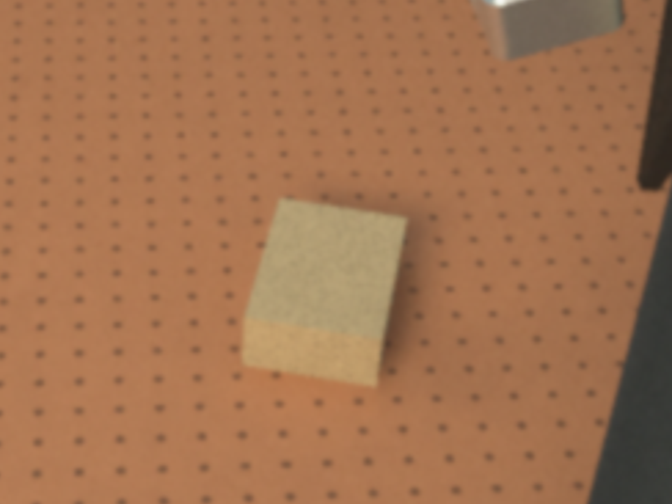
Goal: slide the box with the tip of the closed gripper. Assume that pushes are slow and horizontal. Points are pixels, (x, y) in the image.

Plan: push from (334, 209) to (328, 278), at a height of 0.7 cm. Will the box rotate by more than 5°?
No.
